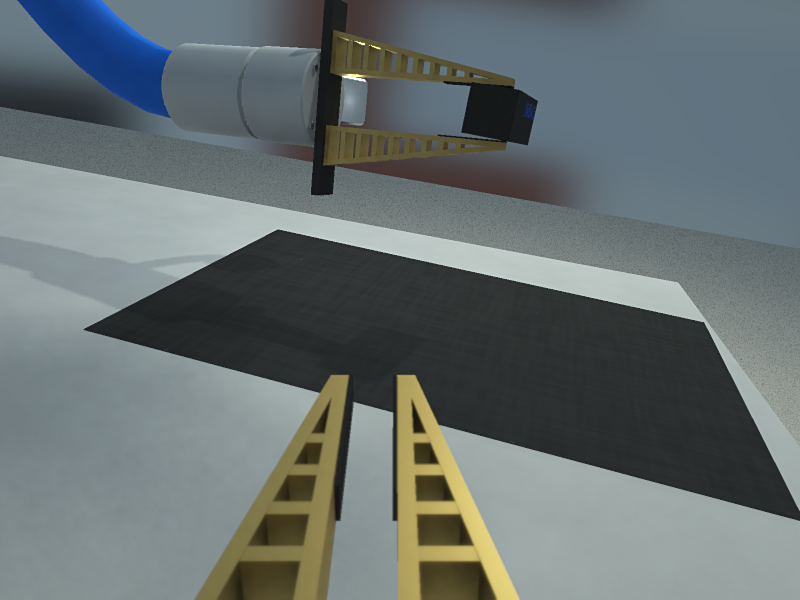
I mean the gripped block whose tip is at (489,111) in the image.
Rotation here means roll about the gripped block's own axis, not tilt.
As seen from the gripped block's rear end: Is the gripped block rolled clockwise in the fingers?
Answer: No

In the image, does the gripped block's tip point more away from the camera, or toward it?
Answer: Toward
